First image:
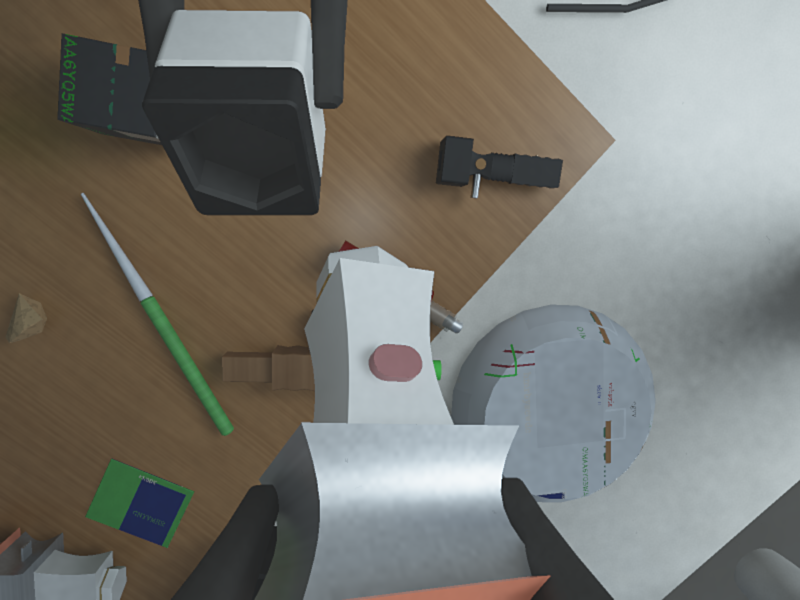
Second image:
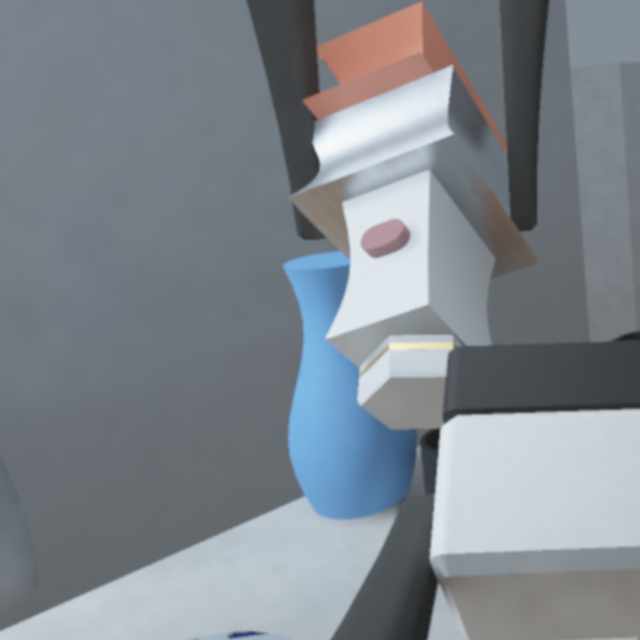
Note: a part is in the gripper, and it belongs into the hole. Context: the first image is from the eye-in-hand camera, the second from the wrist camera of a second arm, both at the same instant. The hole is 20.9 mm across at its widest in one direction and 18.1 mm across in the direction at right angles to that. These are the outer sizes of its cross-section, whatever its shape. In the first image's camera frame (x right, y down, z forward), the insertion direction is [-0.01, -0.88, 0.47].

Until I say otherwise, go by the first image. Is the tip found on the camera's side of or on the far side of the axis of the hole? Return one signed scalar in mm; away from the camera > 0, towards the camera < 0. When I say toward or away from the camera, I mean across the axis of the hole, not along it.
12.8

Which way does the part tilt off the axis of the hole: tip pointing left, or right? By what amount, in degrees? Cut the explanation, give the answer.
left, 4°

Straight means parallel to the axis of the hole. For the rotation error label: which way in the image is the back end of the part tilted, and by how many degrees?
Right, 4°

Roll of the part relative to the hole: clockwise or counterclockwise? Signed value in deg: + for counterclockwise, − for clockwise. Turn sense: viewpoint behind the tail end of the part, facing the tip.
-21

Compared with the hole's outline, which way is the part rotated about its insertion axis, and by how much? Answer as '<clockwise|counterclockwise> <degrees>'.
clockwise 21

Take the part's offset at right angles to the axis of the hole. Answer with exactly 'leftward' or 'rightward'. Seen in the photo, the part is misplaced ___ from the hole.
rightward

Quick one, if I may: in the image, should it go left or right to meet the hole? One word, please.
left
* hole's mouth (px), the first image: (241, 167)
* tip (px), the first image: (361, 271)
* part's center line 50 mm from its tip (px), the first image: (381, 557)
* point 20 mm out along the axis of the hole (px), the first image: (223, 264)
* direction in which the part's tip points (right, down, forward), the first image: [-0.09, -0.88, 0.46]
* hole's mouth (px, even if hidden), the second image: (553, 401)
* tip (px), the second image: (420, 404)
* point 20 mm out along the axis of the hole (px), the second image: (550, 276)
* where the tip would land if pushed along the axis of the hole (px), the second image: (413, 468)
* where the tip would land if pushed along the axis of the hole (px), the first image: (363, 229)
